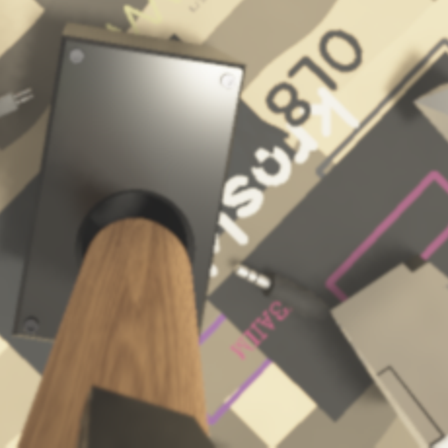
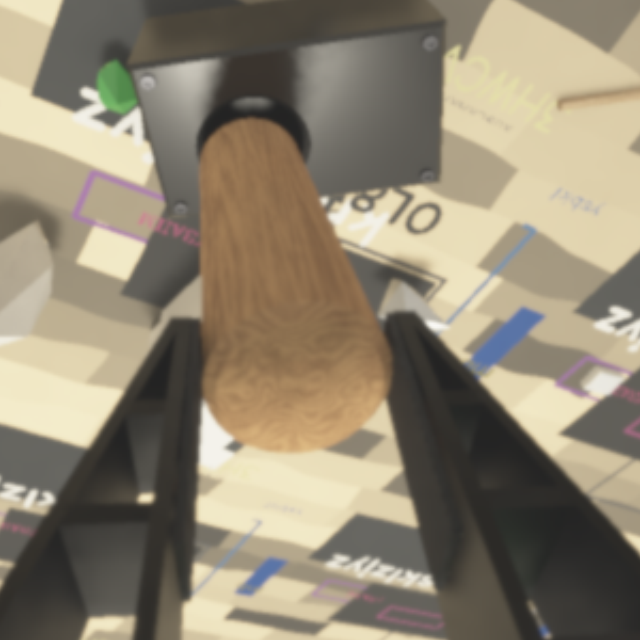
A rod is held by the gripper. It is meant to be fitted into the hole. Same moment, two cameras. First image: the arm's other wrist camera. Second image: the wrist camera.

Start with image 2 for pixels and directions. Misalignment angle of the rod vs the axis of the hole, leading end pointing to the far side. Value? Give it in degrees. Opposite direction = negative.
+10
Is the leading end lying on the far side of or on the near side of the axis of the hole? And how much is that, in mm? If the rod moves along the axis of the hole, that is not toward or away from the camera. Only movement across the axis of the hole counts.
0.1 mm to the far side
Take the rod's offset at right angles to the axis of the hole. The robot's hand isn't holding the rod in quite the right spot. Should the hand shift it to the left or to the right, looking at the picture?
It should shift it to the right.
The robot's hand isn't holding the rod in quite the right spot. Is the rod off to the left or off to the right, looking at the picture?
It's off to the left.
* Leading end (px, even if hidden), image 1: (137,271)
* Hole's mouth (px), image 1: (135,249)
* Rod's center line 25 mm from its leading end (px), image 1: (132,316)
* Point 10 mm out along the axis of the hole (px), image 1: (138,266)
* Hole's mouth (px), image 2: (253,147)
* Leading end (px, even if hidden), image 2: (249,164)
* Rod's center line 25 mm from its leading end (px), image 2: (257,199)
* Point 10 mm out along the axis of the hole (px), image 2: (254,163)
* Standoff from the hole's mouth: 9.9 mm
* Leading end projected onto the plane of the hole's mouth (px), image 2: (249,147)
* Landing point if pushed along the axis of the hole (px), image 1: (134,253)
